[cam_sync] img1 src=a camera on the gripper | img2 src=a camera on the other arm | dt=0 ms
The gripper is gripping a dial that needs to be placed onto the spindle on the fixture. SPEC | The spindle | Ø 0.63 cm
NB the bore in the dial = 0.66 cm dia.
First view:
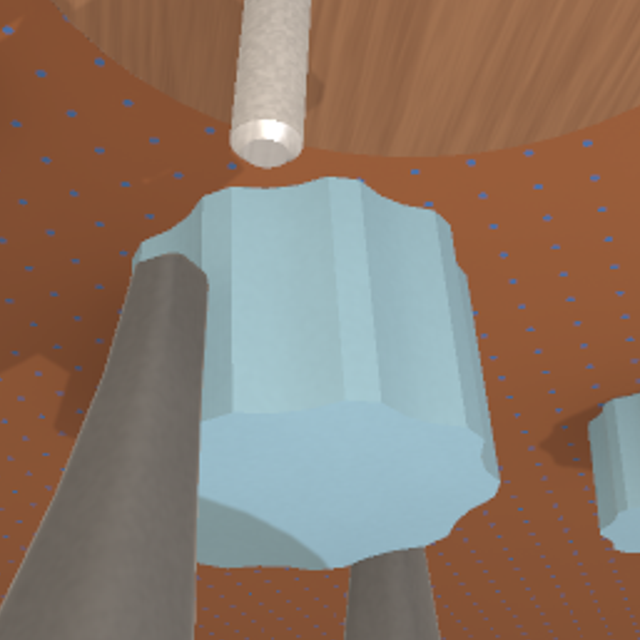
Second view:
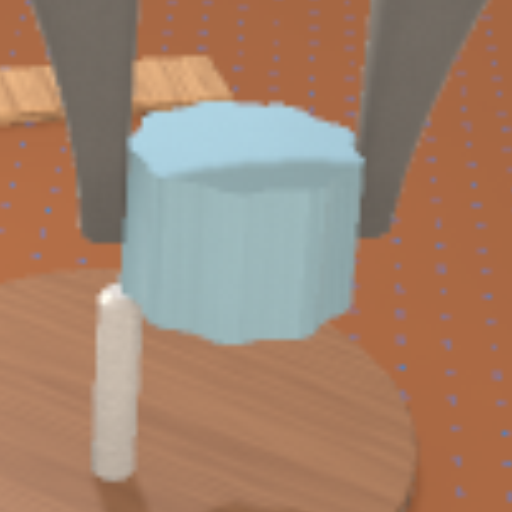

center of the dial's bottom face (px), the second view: [235, 290]
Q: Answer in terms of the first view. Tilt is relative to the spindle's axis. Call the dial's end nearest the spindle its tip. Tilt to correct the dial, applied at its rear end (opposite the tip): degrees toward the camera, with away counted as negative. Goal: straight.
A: -4°
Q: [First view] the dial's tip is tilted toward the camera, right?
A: no
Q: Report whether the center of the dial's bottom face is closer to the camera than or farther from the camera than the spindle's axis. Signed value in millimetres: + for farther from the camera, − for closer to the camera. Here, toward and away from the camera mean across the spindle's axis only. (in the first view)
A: 15.5
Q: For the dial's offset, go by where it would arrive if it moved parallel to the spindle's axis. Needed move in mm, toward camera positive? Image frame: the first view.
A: 15.5 mm
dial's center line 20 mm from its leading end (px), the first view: [310, 476]
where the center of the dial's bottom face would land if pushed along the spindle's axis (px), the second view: [234, 309]
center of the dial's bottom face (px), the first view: [300, 281]
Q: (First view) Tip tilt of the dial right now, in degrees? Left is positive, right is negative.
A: +5°
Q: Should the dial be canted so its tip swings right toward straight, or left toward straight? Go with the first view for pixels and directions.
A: Right
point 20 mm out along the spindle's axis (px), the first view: [249, 361]
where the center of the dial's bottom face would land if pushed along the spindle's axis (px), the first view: [301, 254]
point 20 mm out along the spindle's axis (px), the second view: [128, 166]
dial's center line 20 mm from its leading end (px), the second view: [244, 157]
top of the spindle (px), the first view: [265, 153]
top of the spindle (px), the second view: [121, 290]
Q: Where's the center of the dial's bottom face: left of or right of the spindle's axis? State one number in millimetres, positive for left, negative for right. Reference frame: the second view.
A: -15.8
